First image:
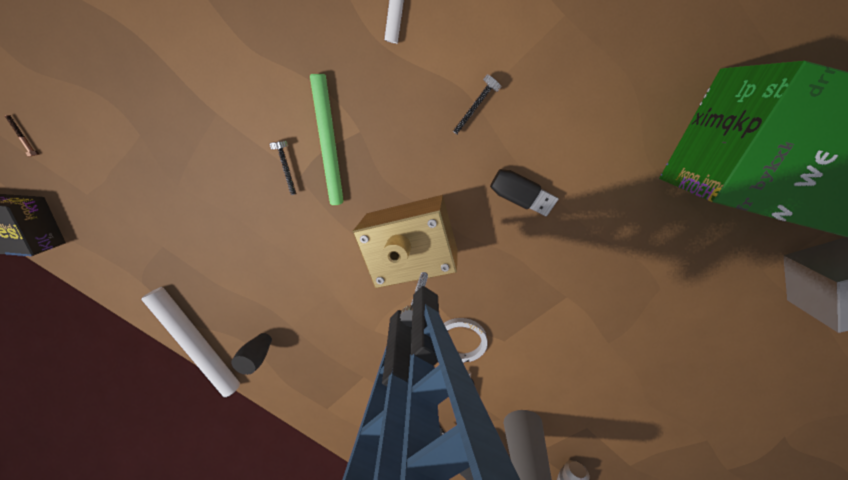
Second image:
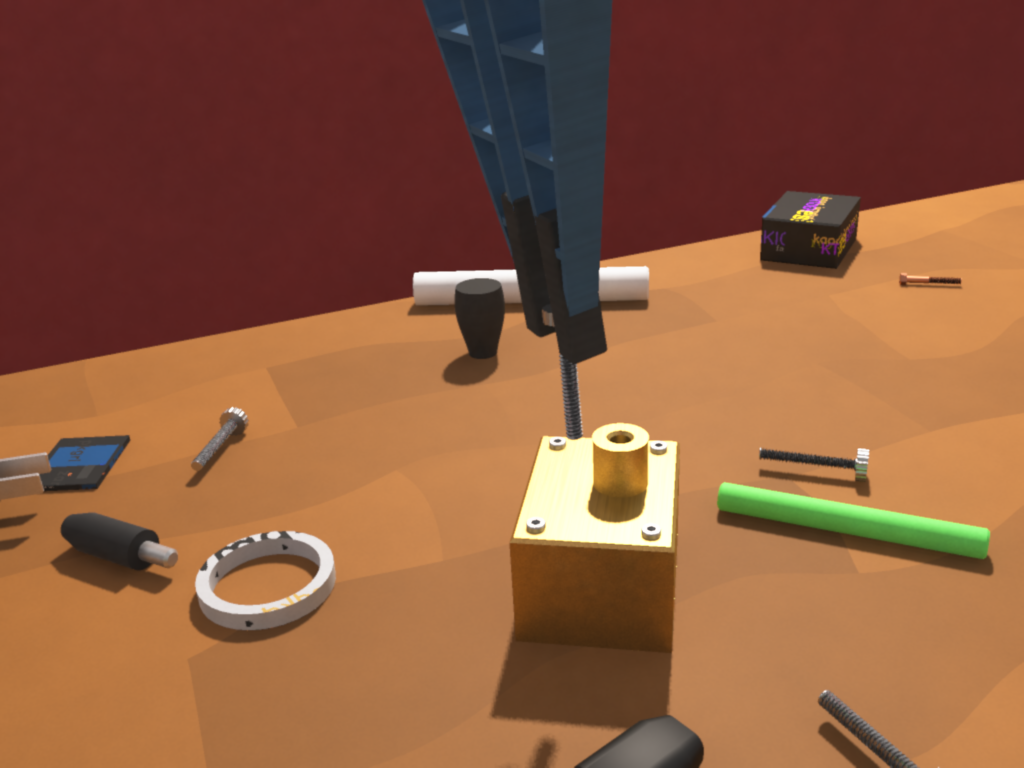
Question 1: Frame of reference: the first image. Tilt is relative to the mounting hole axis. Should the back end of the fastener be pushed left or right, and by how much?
Right, 2.3°
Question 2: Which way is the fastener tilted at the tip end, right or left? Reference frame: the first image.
Right
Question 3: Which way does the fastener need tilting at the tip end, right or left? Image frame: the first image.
Left
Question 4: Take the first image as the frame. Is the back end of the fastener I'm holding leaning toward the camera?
No.
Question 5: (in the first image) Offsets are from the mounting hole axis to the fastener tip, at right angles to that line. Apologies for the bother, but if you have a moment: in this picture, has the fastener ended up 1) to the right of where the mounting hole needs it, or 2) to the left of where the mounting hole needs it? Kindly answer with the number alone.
1
